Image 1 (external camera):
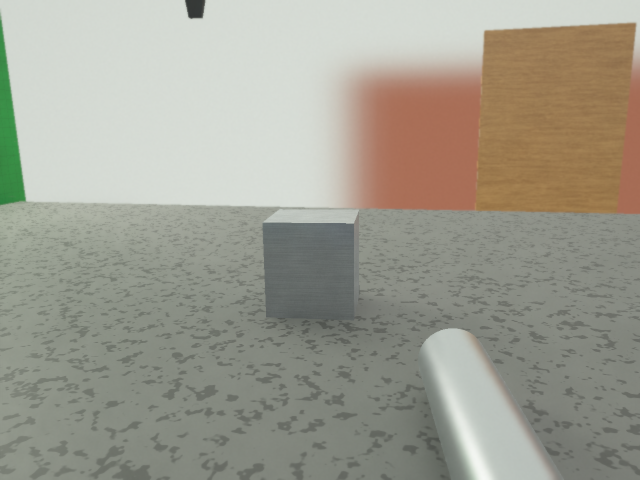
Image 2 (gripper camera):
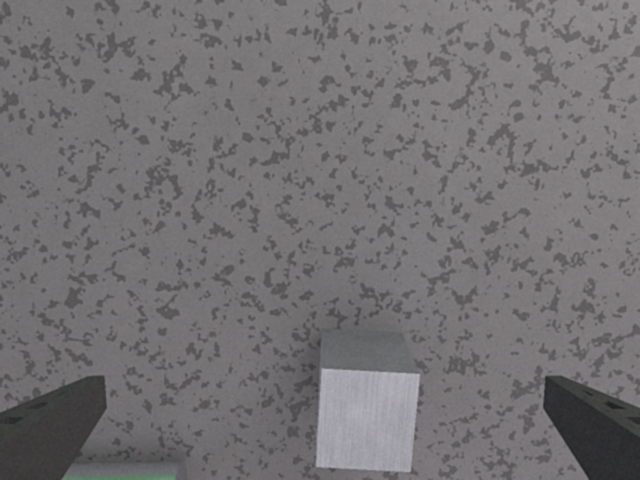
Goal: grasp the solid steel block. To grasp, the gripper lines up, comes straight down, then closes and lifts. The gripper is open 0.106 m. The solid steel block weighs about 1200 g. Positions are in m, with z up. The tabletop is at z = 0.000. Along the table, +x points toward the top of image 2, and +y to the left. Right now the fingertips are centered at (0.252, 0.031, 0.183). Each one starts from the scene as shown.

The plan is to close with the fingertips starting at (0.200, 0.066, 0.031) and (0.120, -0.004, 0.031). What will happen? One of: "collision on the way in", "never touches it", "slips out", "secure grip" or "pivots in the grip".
slips out

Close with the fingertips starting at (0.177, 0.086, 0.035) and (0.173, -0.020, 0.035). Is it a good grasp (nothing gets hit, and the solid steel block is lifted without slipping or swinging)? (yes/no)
yes

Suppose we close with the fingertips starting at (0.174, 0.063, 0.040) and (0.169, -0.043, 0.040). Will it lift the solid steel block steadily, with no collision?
Yes
